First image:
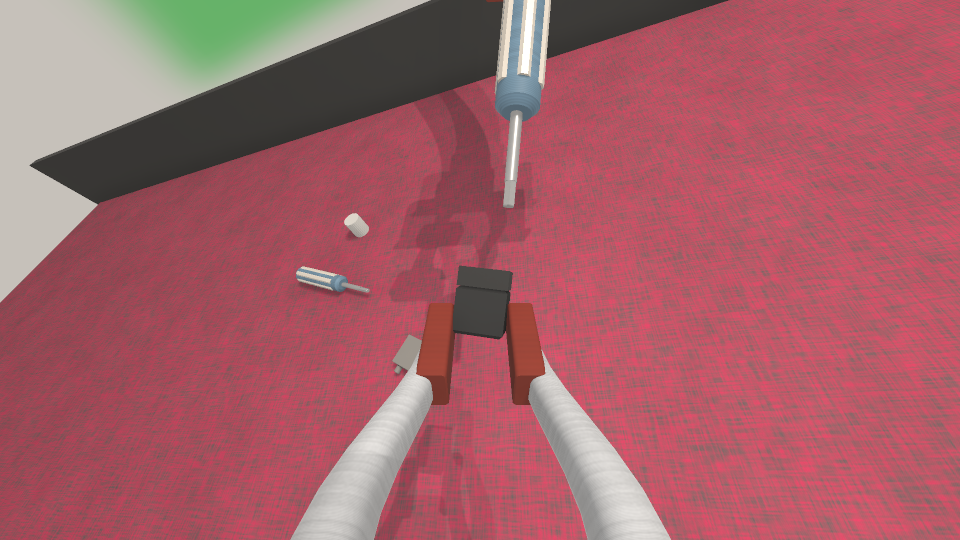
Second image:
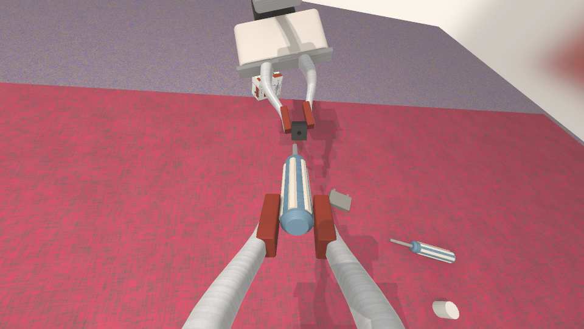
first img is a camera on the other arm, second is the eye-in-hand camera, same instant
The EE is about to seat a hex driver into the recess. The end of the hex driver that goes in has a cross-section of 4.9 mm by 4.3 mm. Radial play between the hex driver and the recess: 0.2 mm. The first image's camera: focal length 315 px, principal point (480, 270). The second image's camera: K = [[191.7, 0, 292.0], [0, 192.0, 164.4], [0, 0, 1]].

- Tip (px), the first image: (508, 206)
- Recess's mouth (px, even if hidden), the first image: (487, 269)
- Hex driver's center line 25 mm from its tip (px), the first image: (513, 145)
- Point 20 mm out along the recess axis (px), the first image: (493, 216)
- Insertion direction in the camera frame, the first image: [-0.12, 0.99, -0.02]
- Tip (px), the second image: (294, 145)
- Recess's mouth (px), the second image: (299, 133)
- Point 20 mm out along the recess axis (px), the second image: (299, 138)
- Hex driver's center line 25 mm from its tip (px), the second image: (295, 155)
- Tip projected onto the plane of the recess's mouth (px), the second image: (295, 138)
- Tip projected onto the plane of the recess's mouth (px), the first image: (500, 271)
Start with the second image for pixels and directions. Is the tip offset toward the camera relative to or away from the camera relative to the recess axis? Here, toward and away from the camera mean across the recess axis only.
Away
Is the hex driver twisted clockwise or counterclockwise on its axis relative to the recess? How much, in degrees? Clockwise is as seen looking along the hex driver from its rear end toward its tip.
Unclear from this view: probably between 65° clockwise and 9° clockwise. I'd look again from closer, or from another side.
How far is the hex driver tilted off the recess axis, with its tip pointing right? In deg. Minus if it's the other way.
-2
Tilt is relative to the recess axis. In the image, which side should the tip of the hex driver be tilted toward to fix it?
Right
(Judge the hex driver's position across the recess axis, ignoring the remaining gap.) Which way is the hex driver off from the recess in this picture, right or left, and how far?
Left, 4 mm
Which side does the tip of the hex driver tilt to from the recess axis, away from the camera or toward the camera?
Toward
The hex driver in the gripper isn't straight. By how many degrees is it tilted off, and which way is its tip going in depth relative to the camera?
3°, tip toward the camera
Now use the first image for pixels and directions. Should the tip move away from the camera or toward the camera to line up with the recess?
Toward
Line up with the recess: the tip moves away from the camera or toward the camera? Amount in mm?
5 mm toward
